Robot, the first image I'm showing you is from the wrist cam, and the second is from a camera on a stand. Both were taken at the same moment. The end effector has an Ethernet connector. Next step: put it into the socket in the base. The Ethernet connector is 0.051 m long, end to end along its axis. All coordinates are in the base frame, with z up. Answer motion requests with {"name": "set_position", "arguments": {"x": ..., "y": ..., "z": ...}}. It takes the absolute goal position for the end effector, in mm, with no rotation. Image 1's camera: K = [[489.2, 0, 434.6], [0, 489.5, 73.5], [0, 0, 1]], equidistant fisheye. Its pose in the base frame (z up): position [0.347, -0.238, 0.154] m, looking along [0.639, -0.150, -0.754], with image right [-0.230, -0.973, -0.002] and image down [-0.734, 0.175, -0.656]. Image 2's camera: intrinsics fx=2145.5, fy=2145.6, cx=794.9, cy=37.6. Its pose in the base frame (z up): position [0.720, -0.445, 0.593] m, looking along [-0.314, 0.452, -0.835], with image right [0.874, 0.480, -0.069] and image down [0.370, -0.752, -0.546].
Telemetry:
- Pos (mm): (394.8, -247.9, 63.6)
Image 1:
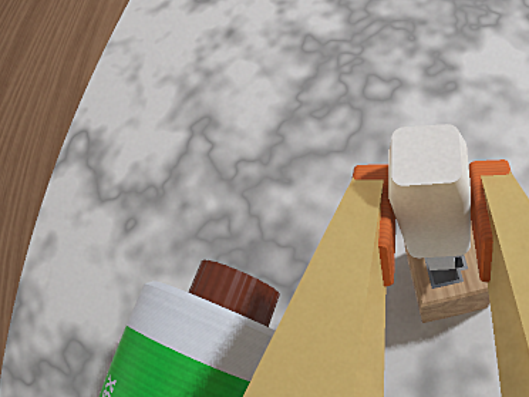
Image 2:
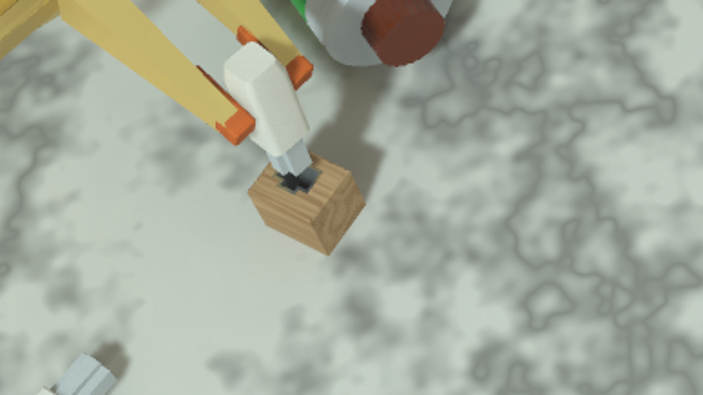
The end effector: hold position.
{"name": "set_position", "arguments": {"x": 394.8, "y": -247.9, "z": 63.6}}
